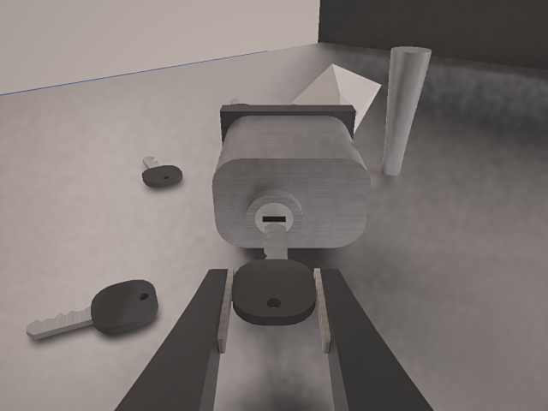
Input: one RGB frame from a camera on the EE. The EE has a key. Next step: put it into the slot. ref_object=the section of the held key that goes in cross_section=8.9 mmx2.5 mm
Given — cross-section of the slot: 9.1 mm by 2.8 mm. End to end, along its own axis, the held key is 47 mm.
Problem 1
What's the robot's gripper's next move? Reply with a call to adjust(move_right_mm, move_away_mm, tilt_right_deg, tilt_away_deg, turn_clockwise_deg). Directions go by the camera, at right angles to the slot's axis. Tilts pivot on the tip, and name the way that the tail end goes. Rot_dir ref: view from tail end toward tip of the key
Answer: adjust(0.1, 0.0, 0, 0, 0)
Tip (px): (273, 225)
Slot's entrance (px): (274, 219)
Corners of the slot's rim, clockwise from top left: (262, 216), (285, 216), (285, 222), (262, 222)
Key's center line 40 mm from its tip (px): (274, 302)
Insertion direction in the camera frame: [0.00, -0.51, 0.86]
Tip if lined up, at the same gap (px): (274, 225)
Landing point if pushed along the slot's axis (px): (273, 219)
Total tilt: 0°
